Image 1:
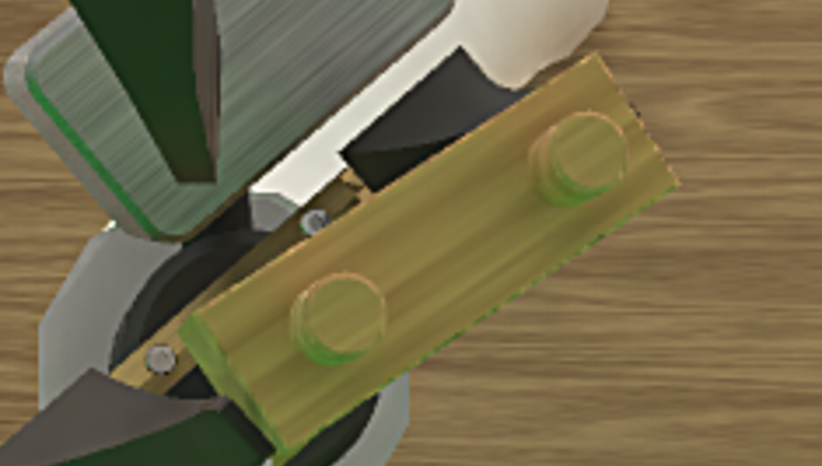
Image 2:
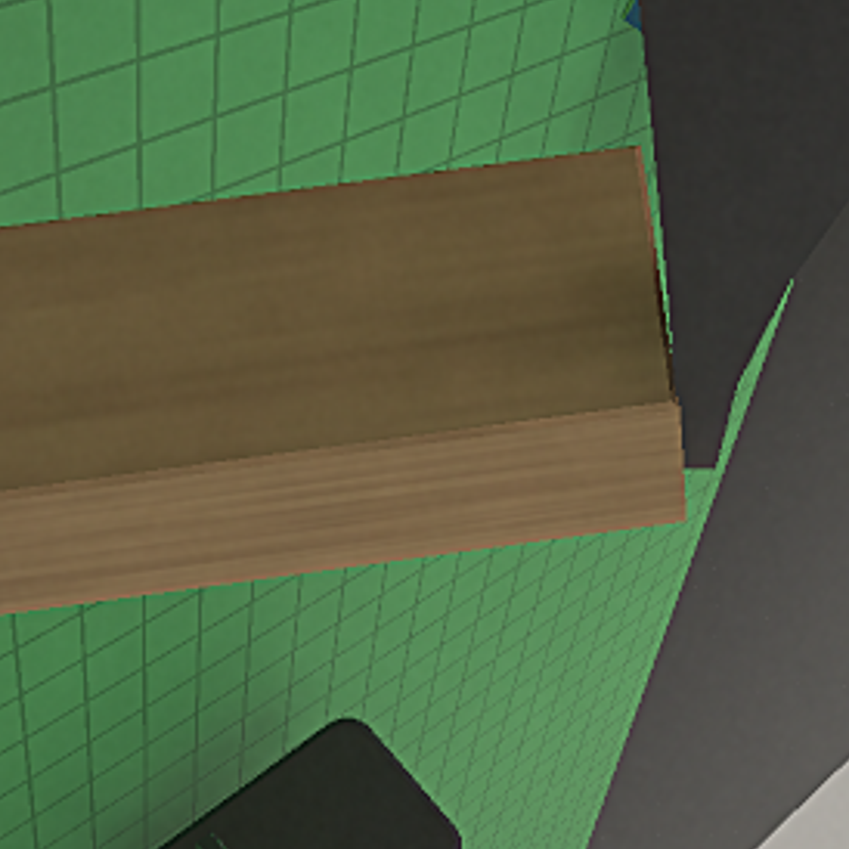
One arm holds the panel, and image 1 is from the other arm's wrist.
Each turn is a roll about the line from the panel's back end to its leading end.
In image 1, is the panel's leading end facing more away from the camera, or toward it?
toward
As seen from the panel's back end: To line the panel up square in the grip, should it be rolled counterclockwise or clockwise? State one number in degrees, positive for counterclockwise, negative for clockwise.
-8.2
